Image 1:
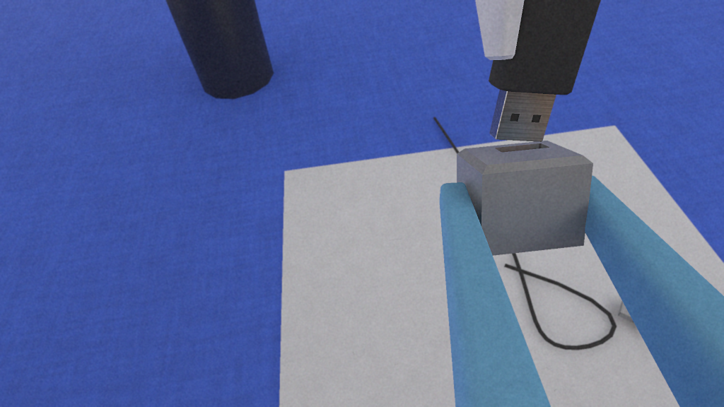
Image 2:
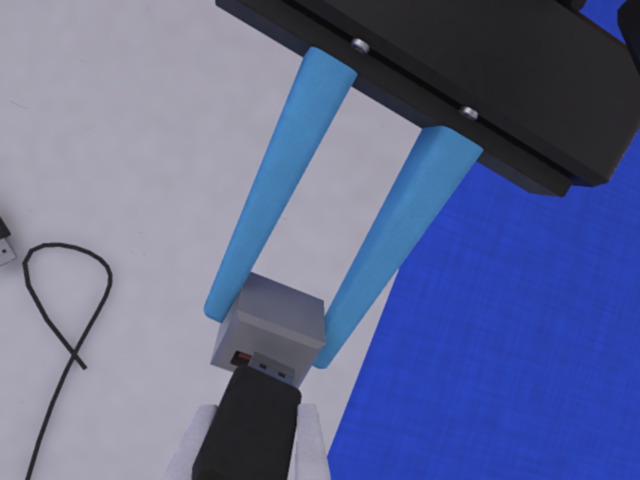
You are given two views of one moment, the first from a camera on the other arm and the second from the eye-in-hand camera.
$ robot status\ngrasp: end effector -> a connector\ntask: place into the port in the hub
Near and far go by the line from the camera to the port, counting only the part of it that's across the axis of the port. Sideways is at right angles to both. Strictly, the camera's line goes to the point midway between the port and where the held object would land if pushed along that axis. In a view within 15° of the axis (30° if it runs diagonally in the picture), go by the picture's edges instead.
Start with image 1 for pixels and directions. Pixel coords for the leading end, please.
[515, 137]

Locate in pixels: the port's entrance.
[521, 147]

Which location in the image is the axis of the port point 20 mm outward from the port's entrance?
[526, 66]

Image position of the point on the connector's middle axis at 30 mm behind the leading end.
[551, 3]

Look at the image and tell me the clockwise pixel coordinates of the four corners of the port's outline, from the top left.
[494, 147], [540, 143], [550, 147], [501, 152]

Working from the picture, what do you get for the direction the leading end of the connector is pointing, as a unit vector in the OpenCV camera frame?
[-0.08, 0.88, 0.47]

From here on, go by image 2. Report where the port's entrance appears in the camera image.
[254, 364]

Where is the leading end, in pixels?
[272, 366]

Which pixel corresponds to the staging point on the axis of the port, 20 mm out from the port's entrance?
[246, 418]

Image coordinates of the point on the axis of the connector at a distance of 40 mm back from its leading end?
[241, 467]

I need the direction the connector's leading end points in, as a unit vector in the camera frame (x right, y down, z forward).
[0.06, -0.27, 0.96]

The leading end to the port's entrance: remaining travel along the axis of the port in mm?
3.8 mm

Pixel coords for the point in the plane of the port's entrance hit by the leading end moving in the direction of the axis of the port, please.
[273, 357]

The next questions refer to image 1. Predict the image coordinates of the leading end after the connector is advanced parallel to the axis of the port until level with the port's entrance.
[514, 153]

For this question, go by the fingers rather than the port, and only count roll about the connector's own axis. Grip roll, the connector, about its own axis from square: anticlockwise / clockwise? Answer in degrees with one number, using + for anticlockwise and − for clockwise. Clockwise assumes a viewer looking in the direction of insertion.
-26

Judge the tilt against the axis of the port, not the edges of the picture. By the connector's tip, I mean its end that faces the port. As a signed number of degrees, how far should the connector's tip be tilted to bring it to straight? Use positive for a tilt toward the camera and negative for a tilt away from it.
+4°

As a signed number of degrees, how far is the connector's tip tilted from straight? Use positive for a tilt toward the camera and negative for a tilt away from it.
-4°

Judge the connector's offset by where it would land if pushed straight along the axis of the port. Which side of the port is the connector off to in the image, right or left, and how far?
Left, 1.6 mm

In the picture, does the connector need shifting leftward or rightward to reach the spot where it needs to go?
It needs shifting rightward.

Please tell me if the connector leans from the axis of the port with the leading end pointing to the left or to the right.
Left

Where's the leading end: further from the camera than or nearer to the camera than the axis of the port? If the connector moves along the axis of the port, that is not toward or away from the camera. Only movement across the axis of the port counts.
Nearer

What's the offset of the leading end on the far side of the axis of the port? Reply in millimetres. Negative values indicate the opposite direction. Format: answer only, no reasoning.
-5.5

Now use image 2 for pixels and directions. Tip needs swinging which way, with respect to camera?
Toward the camera.

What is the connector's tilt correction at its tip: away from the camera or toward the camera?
The tip needs 11° toward the camera.

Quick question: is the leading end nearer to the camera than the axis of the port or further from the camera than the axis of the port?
Nearer

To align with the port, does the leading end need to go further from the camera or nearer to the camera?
Further

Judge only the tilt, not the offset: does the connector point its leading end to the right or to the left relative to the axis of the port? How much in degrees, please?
Right, 6°

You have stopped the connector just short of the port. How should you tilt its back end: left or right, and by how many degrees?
Right, 6°
